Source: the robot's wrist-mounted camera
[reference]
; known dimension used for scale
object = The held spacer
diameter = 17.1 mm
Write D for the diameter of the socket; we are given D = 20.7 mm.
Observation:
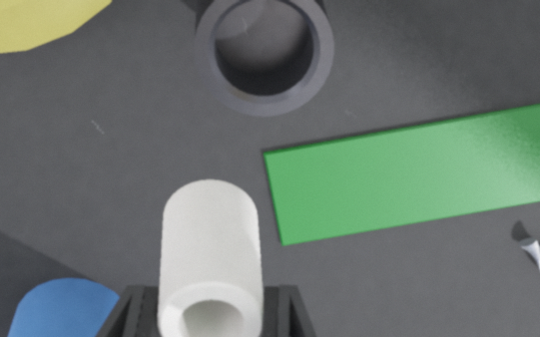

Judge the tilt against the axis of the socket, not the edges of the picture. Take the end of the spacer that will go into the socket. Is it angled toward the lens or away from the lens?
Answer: Toward the lens

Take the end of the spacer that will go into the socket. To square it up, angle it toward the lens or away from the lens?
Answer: Away from the lens

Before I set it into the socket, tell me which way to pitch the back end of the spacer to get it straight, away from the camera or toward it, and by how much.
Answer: Toward the camera by 6°

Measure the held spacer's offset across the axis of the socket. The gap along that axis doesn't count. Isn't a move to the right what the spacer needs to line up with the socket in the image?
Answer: Yes

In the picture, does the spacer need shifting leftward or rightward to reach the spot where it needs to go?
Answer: It needs shifting rightward.

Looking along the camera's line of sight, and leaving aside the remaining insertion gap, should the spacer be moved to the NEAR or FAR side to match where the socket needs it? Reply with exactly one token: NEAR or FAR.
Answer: NEAR
